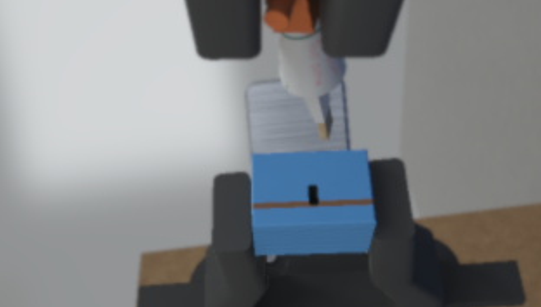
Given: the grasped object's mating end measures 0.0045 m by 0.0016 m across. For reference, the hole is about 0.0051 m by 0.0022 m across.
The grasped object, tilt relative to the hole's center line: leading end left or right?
right

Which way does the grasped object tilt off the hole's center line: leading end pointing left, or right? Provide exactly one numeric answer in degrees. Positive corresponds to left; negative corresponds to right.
-11

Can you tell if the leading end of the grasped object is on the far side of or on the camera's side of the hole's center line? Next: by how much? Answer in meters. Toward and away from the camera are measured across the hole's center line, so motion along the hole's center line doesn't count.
far side, 0.0011 m

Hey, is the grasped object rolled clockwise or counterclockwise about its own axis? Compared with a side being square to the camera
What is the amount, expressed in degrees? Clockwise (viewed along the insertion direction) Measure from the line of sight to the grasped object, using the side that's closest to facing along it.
clockwise, 22°

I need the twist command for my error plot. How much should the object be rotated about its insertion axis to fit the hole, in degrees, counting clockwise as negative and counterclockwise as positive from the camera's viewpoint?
15°

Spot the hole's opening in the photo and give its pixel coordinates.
(313, 194)

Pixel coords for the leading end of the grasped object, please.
(326, 129)

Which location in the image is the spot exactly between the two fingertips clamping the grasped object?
(289, 4)

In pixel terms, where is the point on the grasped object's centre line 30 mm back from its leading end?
(298, 8)

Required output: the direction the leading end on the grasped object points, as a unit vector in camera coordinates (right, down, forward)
[0.23, 0.49, 0.84]

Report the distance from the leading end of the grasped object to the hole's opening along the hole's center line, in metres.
0.0233 m

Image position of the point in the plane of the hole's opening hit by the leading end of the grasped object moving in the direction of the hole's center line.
(320, 191)
